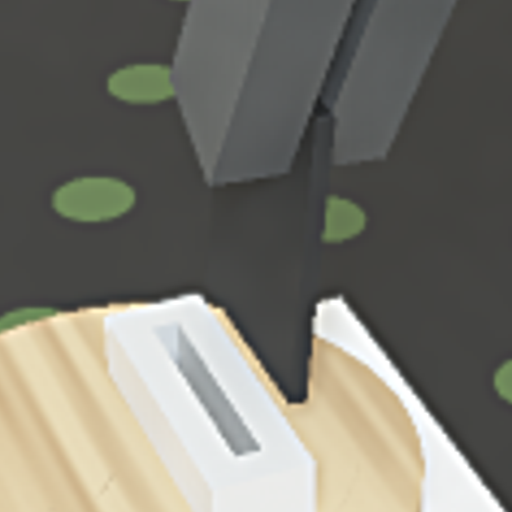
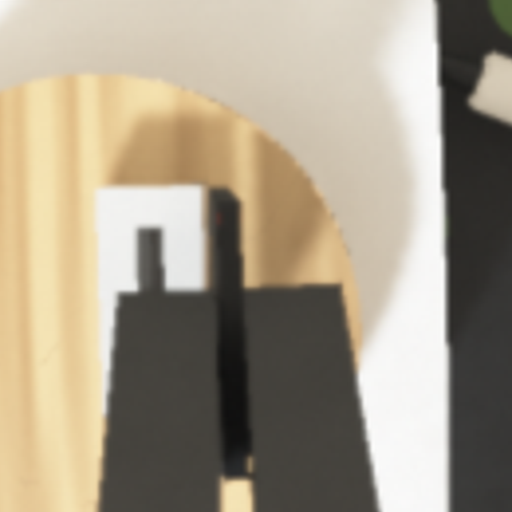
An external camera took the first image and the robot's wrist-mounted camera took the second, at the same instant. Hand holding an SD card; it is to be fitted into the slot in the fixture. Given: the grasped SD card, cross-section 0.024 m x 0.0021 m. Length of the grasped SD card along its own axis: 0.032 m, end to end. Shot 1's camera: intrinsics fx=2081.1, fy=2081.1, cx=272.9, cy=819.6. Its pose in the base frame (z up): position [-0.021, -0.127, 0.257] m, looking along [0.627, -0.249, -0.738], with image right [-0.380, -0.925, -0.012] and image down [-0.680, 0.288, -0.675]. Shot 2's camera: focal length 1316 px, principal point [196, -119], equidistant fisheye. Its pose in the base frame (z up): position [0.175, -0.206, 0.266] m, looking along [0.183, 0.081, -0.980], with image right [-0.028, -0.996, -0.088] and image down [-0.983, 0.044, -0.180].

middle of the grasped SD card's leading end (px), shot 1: [254, 344]
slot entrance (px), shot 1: [205, 386]
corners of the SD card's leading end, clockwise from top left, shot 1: [206, 289], [223, 287], [306, 403], [288, 406]
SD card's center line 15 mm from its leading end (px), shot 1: [264, 219]
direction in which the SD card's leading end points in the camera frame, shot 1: [-0.08, 0.71, 0.70]
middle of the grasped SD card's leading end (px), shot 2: [221, 298]
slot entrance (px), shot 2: [152, 340]
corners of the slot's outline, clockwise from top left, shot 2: [135, 226], [163, 226], [170, 450], [142, 450]
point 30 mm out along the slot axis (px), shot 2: [110, 396]
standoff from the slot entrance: 0 mm
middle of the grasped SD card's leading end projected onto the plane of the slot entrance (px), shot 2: [221, 298]
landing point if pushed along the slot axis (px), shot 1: [254, 347]
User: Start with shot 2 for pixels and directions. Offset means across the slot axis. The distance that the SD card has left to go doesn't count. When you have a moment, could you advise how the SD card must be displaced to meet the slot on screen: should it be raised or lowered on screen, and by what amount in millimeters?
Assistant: Lowered, 5 mm
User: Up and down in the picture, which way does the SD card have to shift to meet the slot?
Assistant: Down
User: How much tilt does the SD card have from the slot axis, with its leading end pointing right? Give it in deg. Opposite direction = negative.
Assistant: -6
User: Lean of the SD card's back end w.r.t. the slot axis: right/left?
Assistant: right
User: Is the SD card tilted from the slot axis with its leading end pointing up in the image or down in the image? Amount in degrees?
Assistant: down, 1 degree
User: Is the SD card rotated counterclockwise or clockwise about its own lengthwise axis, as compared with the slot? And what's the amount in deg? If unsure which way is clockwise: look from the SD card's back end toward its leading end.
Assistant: 0 degrees
